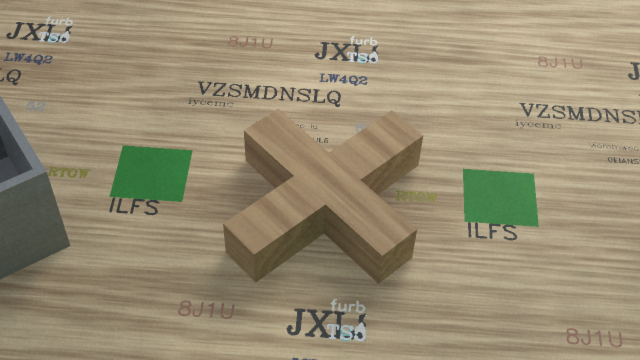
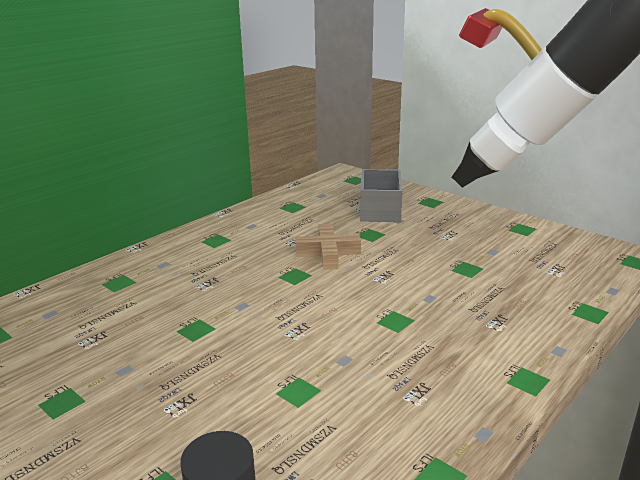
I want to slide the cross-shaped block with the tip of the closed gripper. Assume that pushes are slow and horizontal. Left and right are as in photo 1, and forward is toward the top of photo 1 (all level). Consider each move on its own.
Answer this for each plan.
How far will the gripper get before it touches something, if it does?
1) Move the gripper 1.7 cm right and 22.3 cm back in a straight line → All the way
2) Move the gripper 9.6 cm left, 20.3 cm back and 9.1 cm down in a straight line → About 21.1 cm
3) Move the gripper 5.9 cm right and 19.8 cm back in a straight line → All the way
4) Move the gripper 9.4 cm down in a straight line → All the way
